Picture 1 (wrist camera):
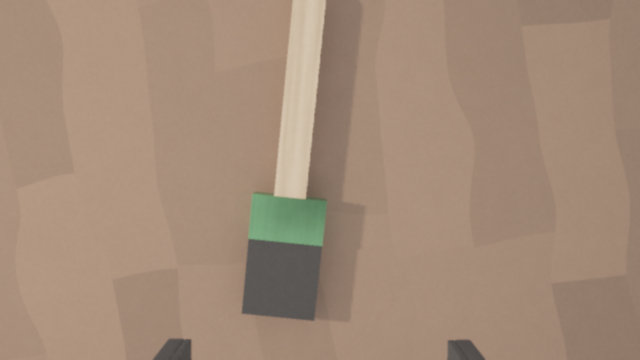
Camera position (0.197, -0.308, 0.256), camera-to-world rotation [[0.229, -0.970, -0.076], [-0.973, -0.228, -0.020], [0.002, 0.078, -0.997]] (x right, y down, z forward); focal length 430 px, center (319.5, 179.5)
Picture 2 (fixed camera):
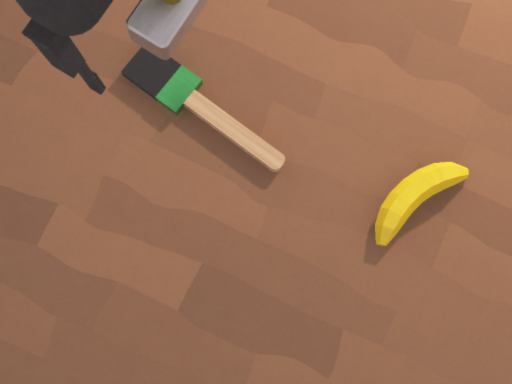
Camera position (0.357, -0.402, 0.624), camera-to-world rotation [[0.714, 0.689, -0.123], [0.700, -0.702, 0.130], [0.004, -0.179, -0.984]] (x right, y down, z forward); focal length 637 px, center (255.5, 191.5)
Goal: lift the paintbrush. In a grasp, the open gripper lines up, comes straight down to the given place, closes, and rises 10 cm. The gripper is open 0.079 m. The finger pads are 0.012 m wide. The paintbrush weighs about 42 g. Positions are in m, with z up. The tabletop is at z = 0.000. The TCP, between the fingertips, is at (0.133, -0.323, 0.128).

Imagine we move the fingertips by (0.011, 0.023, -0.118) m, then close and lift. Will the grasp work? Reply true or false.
true

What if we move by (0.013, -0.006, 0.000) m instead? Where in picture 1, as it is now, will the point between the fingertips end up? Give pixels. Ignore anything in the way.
(349, 323)

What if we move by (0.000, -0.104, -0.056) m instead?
(546, 347)

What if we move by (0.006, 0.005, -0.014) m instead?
(308, 317)
